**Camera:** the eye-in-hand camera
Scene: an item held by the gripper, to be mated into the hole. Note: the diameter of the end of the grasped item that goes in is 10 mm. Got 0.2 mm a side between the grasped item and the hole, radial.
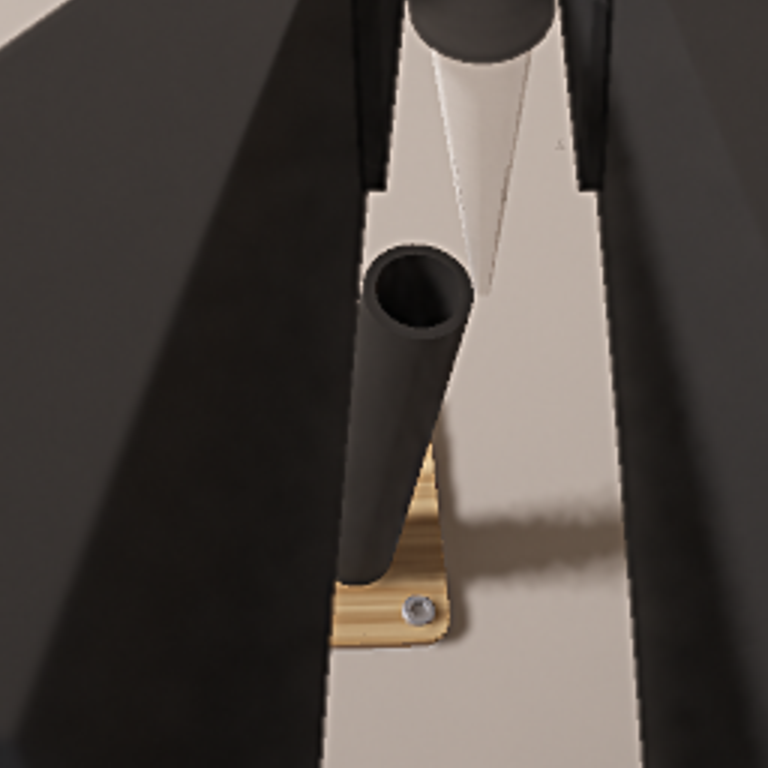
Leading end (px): (482, 288)
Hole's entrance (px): (418, 290)
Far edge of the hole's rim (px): (428, 256)
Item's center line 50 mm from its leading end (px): (482, 41)
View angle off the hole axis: 31°
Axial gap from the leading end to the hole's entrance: 2 mm
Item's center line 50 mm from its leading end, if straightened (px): (566, 11)
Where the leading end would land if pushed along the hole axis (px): (479, 297)

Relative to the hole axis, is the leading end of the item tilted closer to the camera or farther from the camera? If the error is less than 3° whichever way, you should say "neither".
Farther
